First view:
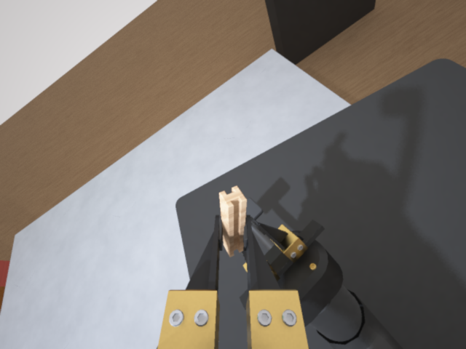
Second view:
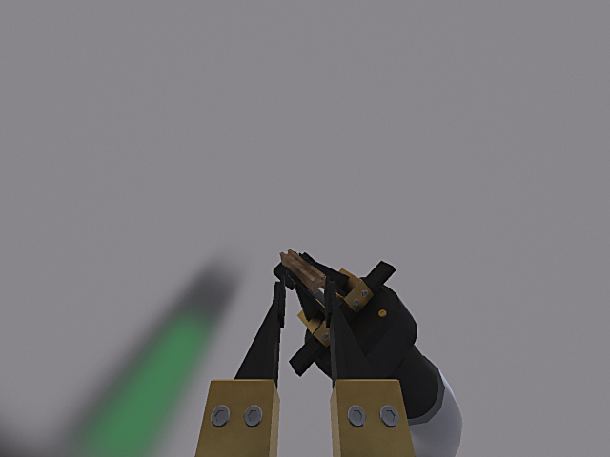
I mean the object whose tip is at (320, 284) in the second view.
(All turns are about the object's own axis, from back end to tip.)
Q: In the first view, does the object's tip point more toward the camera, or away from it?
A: away
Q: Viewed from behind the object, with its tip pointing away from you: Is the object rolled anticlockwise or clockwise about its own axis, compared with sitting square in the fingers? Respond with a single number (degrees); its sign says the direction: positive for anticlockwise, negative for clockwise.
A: 27
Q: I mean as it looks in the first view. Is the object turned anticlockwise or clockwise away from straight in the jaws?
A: anticlockwise
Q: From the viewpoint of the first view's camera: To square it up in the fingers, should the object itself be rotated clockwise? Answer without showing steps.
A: yes
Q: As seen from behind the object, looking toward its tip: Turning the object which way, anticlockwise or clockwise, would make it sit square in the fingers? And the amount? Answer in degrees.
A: clockwise, 27°
